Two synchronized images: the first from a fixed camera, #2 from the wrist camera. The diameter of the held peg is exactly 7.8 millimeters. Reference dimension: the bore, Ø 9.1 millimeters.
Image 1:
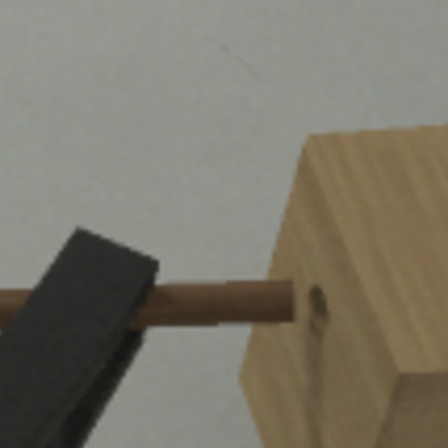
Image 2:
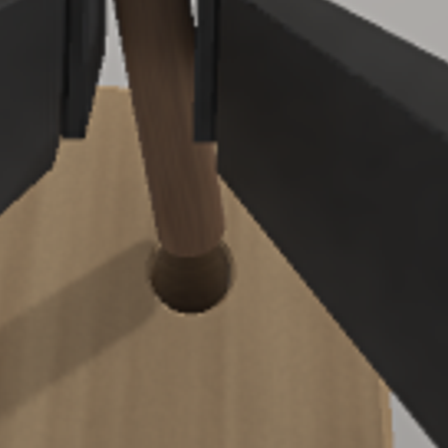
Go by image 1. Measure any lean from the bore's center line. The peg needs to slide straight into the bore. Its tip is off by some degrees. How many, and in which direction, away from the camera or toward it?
14 degrees, toward the camera.
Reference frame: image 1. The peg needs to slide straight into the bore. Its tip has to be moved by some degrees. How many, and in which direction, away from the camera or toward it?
14 degrees, away from the camera.
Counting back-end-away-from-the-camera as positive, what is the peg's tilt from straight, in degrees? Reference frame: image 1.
14 degrees
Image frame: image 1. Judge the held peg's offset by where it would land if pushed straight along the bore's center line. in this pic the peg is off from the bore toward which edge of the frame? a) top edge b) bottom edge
a
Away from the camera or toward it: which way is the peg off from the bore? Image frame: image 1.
away
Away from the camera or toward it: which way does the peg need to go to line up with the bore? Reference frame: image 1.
toward
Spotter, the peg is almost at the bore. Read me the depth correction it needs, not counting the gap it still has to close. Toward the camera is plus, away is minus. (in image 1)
+2.3 mm
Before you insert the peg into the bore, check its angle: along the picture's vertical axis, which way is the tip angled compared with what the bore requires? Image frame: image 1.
Down
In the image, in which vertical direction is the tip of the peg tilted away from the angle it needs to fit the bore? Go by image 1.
Down
